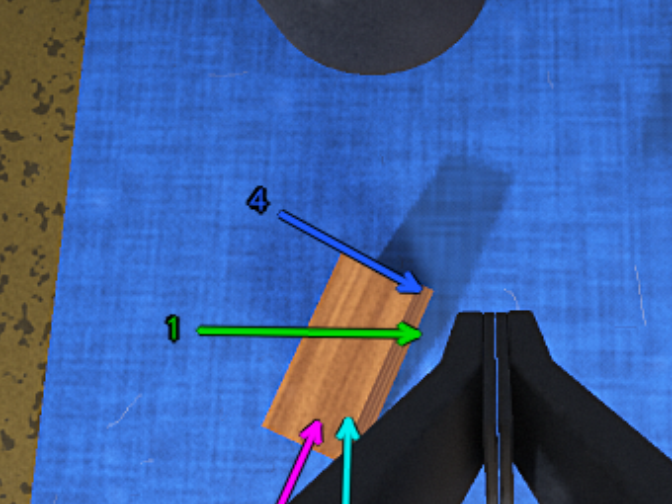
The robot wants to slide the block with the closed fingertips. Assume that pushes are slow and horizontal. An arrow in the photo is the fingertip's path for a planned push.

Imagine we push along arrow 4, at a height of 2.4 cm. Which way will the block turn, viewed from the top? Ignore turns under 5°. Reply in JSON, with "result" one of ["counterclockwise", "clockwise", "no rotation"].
{"result": "clockwise"}
